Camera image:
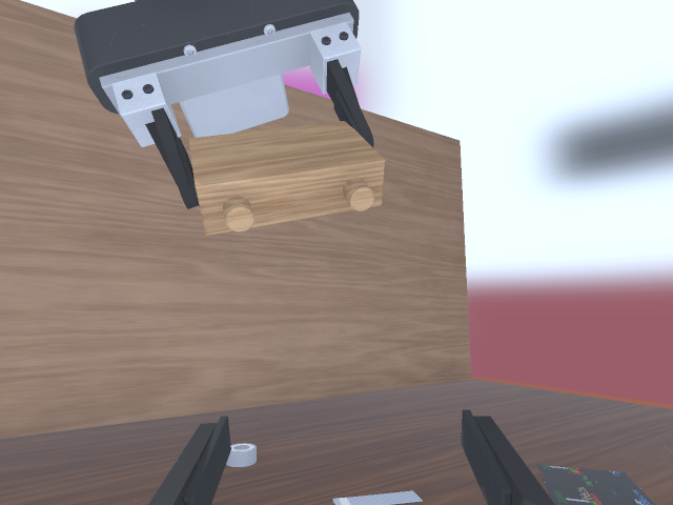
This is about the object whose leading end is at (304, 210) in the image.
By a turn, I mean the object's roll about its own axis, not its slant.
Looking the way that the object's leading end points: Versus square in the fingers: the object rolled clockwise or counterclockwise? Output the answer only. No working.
Counterclockwise
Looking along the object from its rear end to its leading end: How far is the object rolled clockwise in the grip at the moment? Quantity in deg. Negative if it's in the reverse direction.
-10
